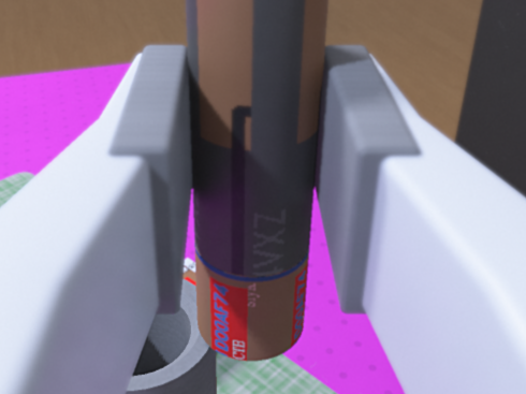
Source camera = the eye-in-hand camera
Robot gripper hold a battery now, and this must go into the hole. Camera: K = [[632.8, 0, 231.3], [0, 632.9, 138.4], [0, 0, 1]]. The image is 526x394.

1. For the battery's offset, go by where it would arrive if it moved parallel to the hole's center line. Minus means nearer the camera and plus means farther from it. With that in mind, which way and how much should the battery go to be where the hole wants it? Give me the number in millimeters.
+2.3 mm
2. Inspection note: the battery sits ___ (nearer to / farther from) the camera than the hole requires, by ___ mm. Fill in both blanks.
Nearer to, 2.3 mm
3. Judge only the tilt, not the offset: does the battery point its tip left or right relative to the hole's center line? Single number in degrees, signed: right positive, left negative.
0
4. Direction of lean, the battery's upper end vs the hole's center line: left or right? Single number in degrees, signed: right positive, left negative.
0
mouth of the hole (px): x=136, y=324
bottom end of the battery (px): x=250, y=320
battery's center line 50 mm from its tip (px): x=255, y=90
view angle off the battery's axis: 45°
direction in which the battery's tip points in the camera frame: [0.00, 0.87, 0.49]
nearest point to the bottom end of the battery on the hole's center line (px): x=135, y=318
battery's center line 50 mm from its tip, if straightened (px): x=255, y=90
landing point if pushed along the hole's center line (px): x=250, y=326
